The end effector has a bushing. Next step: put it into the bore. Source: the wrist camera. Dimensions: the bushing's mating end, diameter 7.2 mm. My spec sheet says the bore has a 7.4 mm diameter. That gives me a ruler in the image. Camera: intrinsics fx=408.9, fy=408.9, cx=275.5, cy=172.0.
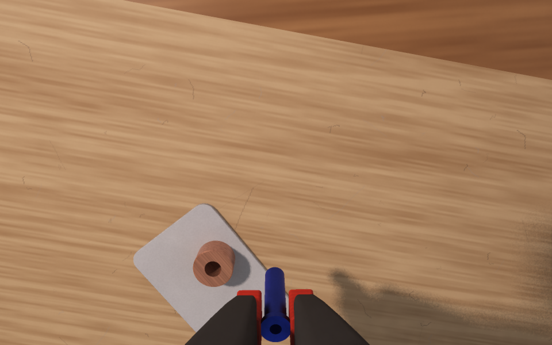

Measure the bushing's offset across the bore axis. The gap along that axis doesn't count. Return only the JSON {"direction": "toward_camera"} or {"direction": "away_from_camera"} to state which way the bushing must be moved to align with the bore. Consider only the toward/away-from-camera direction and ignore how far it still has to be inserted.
{"direction": "away_from_camera"}

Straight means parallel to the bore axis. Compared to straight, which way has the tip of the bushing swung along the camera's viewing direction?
Toward the camera

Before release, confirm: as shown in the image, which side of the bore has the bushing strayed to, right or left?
Right

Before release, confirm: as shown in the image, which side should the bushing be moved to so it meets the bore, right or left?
Left
